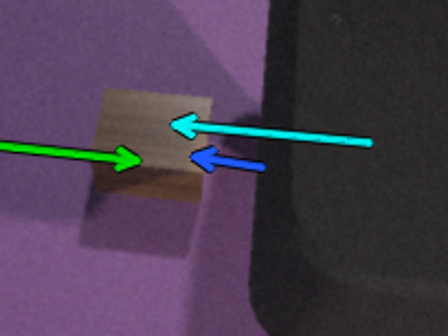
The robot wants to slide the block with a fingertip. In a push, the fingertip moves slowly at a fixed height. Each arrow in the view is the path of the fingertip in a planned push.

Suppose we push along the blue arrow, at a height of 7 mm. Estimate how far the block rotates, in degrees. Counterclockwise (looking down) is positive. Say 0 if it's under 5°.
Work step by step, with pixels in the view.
The push goes from (262, 167) to (194, 156).
In the view, it goes mostly left.
The center of mass is at (153, 145). Projected to the push's height, it's at (153, 150).
The push's line passes through the center of mass.
Pushing left, through the center of mass, slides it with almost no turn.
Answer: 0
